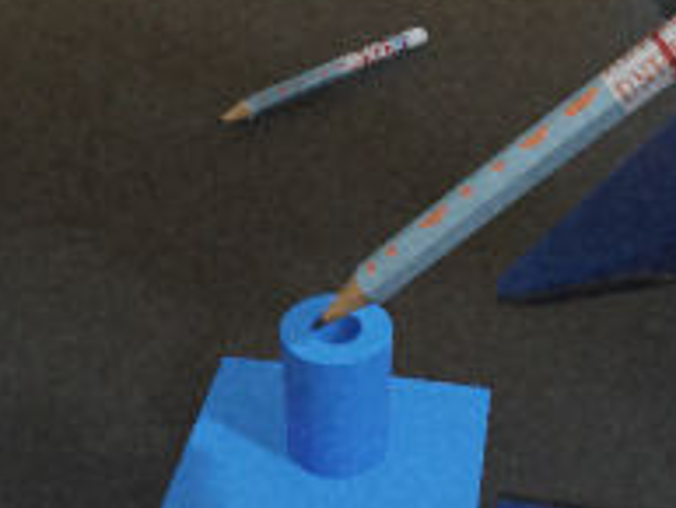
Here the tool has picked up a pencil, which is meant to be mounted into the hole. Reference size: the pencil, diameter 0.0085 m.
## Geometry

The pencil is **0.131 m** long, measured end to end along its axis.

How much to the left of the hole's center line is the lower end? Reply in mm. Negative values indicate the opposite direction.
4.7
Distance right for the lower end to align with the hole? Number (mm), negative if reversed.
4.7
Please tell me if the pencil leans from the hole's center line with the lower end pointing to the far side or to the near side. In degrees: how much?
far side, 3°
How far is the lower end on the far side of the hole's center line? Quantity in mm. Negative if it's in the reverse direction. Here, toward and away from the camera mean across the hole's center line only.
-12.4
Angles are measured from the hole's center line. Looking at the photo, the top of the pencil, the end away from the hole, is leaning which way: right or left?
right
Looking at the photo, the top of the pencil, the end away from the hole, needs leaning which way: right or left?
left
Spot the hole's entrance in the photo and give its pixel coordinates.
(336, 327)
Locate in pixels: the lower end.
(313, 329)
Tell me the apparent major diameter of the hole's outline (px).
52 px
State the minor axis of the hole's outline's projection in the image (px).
33 px
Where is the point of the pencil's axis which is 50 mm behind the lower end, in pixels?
(506, 176)
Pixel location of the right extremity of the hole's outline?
(362, 327)
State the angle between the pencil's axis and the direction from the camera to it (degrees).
61°
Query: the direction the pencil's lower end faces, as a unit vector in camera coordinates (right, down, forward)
[-0.70, 0.51, 0.50]
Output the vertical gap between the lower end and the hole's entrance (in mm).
9.8 mm
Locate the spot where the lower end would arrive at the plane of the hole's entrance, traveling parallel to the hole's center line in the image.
(314, 366)
